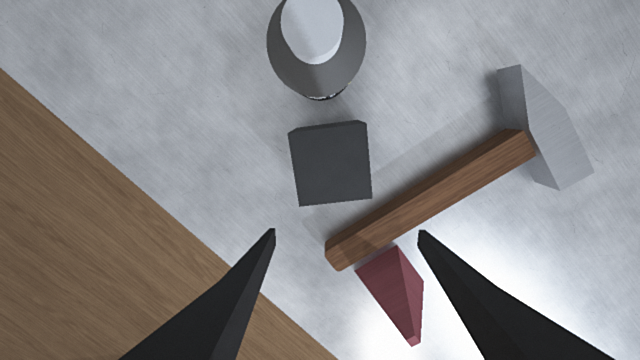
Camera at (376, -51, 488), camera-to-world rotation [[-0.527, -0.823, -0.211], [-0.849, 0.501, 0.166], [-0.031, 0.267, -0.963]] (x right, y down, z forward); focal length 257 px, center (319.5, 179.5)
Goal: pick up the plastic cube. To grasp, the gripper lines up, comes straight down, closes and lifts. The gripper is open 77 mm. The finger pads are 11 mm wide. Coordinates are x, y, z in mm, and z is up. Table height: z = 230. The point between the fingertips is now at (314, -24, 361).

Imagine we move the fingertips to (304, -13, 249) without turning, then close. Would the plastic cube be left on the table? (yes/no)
yes

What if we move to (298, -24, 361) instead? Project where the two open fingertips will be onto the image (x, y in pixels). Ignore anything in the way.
(291, 257) and (430, 259)

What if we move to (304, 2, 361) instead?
(248, 270) and (384, 272)

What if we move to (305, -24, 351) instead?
(287, 239) and (419, 241)

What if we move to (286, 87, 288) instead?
(208, 277) and (292, 278)

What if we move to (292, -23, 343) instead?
(299, 249) and (422, 251)

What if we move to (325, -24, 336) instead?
(273, 203) and (396, 204)

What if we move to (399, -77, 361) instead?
(264, 30) and (440, 28)
